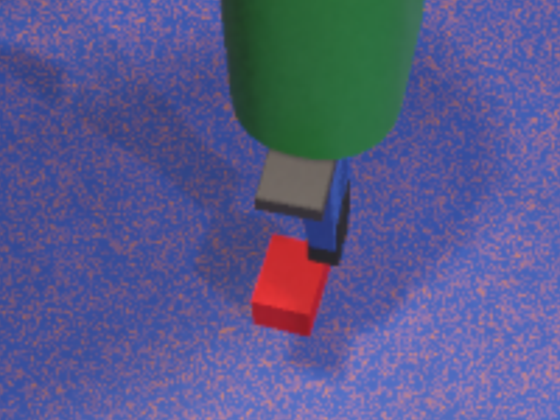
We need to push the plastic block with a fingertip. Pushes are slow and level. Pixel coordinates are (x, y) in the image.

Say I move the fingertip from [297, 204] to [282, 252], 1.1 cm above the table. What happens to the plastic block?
It slides, and turns counterclockwise by about 10° (seen from above).

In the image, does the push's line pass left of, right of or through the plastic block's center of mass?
Left of it

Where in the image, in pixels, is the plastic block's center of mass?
[291, 285]
